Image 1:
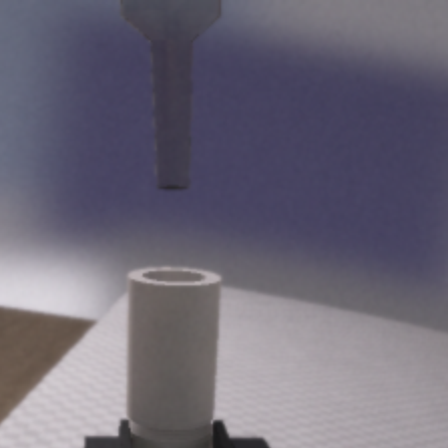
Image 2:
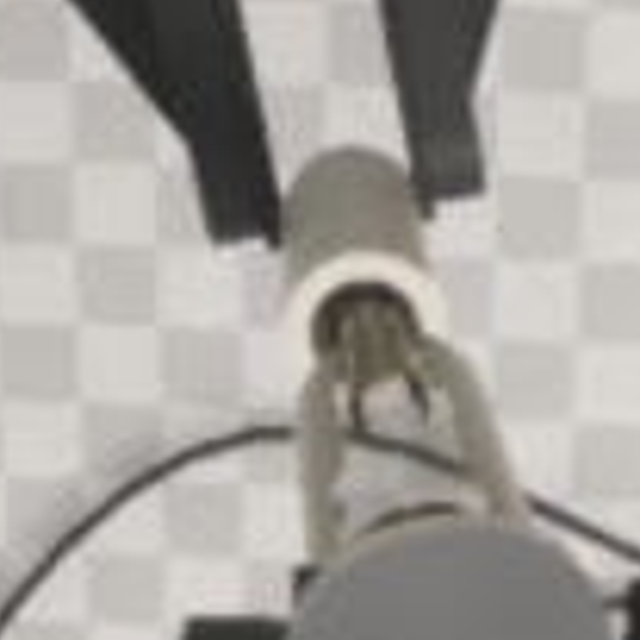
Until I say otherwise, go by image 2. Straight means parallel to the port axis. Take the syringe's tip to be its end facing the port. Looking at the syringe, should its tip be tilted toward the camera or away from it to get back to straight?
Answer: toward
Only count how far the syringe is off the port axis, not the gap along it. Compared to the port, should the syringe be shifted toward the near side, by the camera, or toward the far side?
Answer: Toward the far side, 3.5 mm.
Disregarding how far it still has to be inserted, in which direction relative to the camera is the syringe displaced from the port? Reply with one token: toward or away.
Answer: toward
